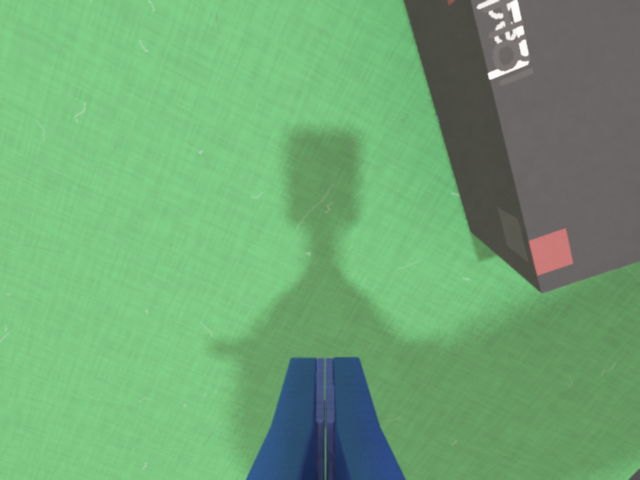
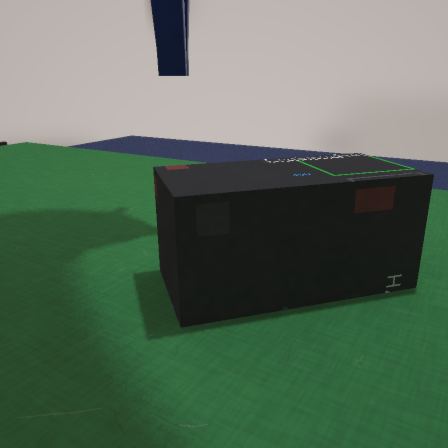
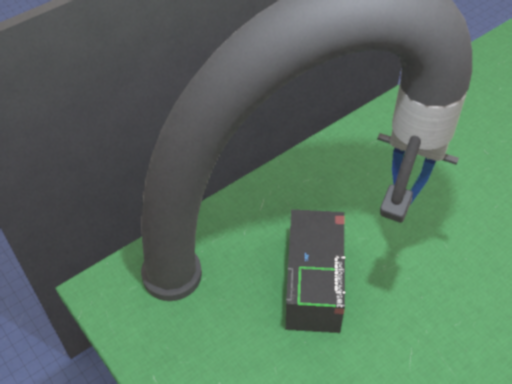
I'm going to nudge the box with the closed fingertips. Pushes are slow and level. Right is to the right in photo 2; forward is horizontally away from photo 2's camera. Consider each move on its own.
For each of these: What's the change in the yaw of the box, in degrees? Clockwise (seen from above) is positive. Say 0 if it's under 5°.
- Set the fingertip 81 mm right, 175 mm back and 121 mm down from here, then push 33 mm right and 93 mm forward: -31
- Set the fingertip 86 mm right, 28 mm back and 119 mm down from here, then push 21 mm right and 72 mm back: 39
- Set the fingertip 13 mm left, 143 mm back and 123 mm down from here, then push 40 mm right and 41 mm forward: 15
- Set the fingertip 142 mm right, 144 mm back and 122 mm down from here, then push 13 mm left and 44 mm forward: -22
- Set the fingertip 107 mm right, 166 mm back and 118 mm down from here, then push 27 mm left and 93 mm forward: -17
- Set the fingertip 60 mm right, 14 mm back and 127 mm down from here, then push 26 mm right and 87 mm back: 21
